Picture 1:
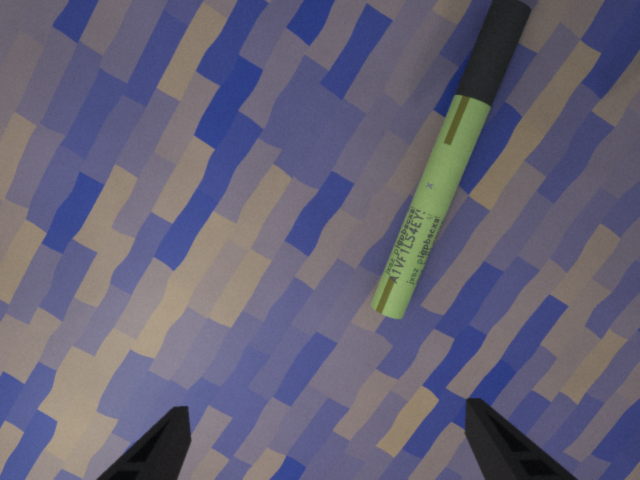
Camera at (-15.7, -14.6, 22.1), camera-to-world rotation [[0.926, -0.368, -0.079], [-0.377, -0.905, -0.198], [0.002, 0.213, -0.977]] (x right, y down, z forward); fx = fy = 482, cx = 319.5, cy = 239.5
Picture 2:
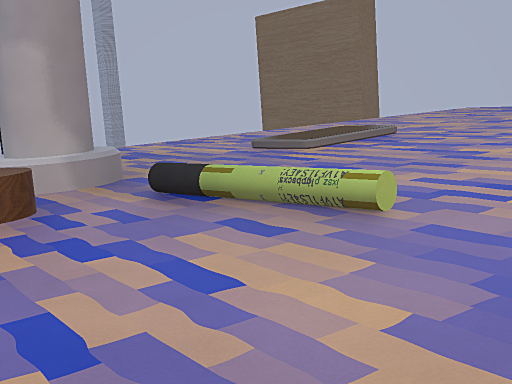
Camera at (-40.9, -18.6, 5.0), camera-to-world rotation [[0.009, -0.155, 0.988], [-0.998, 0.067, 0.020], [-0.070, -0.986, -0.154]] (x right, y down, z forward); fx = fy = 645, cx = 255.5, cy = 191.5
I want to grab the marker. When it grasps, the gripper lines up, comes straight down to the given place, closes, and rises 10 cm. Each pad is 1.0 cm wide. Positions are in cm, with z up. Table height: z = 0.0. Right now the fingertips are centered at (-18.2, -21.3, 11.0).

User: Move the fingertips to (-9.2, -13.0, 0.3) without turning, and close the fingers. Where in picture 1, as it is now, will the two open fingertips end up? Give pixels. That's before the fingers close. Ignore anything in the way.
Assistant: (363, 43) and (530, 38)

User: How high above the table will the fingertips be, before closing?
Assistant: 0.3 cm

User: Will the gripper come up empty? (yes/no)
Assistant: no
